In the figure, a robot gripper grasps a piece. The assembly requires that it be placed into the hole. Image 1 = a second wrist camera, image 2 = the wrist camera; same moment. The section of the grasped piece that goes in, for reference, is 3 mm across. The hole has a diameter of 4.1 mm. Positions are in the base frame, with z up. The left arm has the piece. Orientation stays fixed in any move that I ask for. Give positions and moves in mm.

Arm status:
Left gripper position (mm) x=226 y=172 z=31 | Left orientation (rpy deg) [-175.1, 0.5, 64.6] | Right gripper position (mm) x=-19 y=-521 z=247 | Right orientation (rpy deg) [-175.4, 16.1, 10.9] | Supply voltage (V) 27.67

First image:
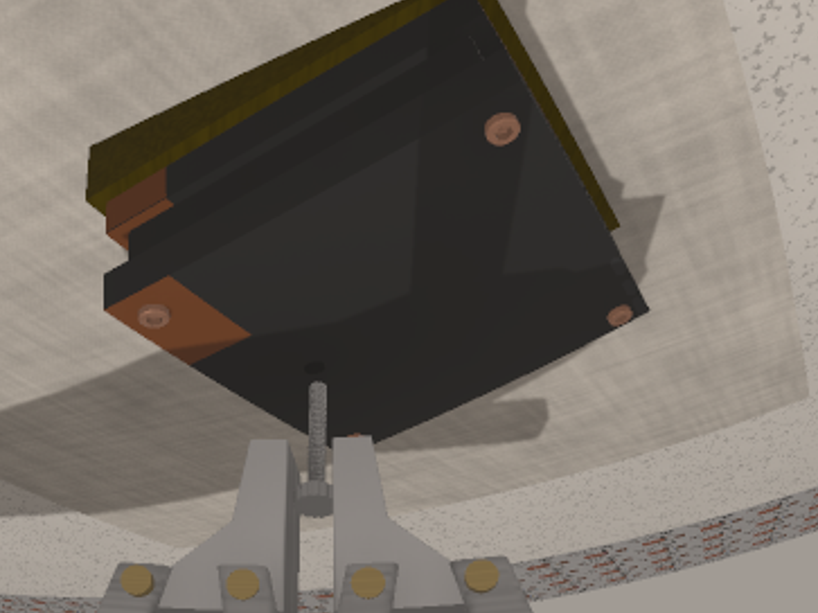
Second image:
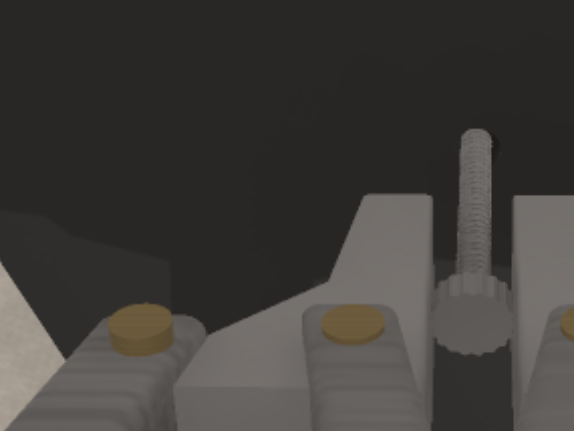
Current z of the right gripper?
247 mm

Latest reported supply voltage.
27.67 V
